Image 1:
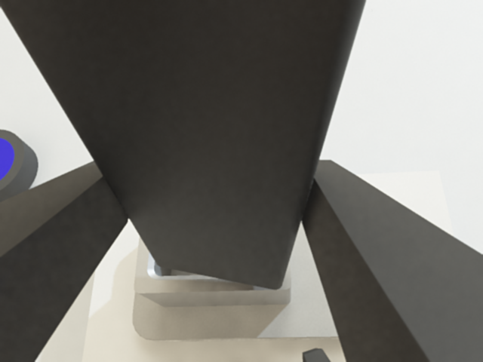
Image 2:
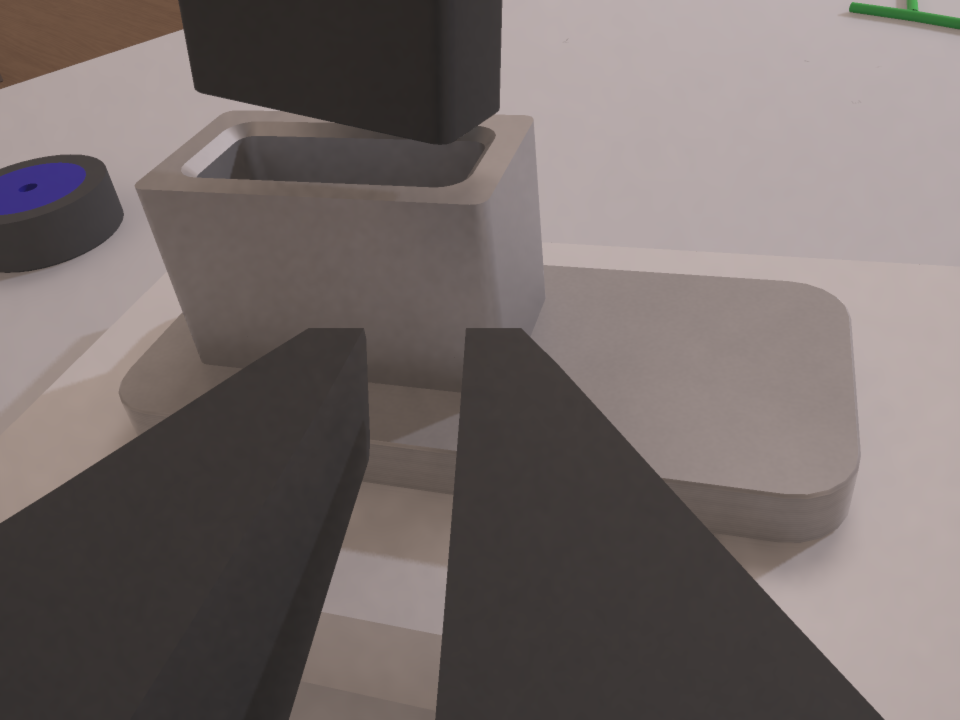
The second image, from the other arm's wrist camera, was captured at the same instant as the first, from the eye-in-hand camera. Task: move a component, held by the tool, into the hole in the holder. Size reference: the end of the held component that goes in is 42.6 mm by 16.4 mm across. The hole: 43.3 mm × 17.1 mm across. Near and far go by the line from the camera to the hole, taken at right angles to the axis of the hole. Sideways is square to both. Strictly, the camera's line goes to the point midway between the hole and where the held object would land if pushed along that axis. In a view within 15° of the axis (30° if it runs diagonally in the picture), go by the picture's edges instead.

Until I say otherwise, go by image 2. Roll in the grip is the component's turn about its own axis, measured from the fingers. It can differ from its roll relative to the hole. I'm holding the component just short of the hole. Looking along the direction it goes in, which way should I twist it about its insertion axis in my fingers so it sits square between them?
Counterclockwise
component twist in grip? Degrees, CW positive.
+11.4°
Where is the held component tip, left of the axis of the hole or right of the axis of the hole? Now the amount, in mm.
Right, 2.4 mm
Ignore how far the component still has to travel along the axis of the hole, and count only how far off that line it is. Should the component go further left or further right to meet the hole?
left
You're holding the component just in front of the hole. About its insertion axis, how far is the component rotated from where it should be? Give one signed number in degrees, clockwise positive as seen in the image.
+11.7°
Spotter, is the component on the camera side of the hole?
Yes
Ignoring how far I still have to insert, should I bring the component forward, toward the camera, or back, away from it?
I should bring it back.
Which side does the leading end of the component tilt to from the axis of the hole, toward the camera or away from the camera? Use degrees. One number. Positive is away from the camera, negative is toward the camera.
-0.7
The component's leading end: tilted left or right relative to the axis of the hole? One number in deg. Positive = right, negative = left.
-6.7
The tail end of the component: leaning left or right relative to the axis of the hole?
Right
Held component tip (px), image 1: (222, 254)
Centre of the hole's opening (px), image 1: (212, 250)
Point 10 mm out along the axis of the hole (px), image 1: (207, 242)
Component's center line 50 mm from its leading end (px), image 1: (211, 183)
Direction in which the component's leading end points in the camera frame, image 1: [0.00, 0.49, 0.87]
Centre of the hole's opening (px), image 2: (337, 151)
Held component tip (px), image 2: (343, 99)
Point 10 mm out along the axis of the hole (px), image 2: (323, 87)
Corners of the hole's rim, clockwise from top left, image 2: (185, 171), (239, 125), (488, 130), (455, 182)
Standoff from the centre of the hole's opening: 10.0 mm
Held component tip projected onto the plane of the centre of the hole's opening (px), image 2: (357, 165)
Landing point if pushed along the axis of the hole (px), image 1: (226, 261)
